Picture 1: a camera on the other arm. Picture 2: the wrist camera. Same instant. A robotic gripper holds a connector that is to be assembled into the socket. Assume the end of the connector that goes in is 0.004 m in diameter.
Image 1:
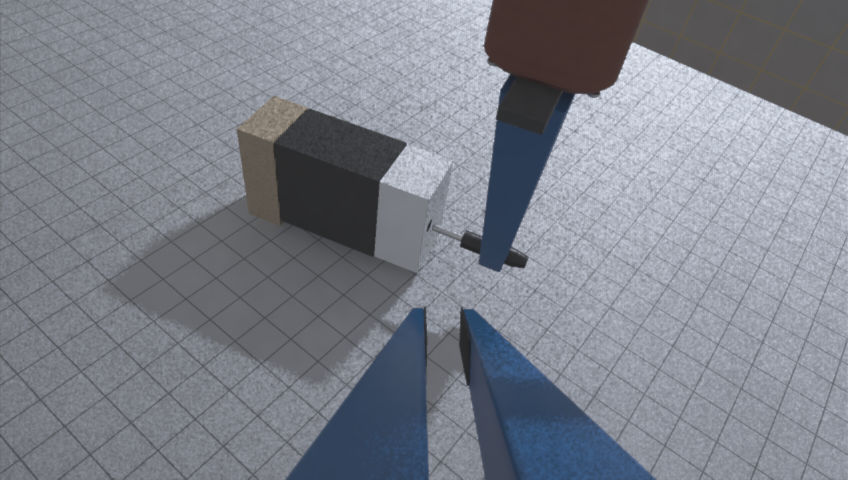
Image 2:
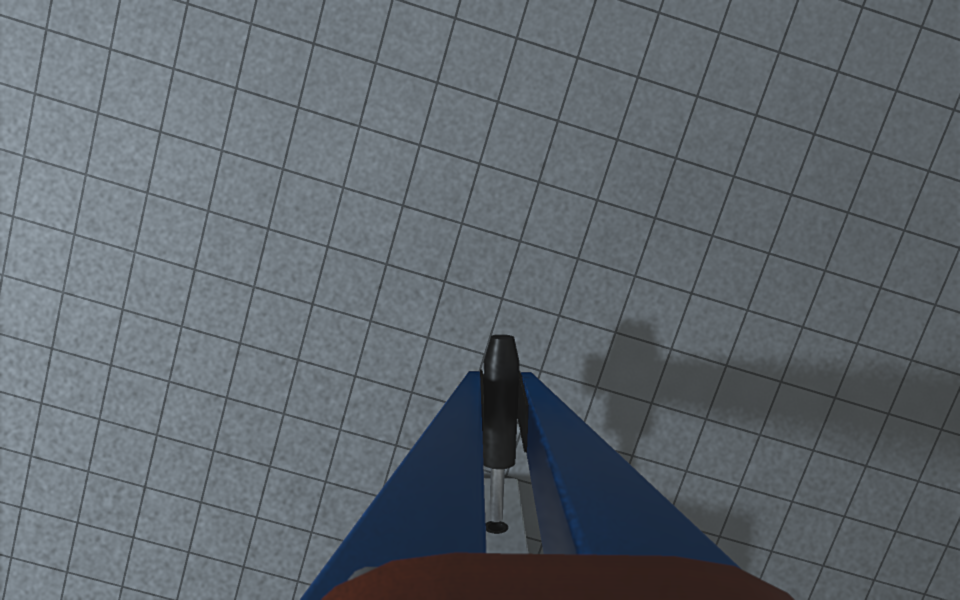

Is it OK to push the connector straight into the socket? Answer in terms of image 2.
Yes. It's lined up and straight, so push it straight in.
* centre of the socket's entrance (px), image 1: (429, 225)
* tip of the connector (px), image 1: (432, 226)
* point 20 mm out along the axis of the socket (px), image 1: (462, 238)
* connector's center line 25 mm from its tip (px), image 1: (475, 243)
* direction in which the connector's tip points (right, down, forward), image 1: [-0.91, -0.36, 0.19]
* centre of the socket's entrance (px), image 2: (495, 527)
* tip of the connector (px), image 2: (495, 520)
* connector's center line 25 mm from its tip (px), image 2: (498, 438)
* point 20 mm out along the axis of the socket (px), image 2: (497, 462)
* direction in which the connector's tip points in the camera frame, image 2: [-0.03, 0.99, 0.17]
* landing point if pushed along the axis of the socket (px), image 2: (495, 527)
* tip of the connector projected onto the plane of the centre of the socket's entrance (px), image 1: (429, 225)
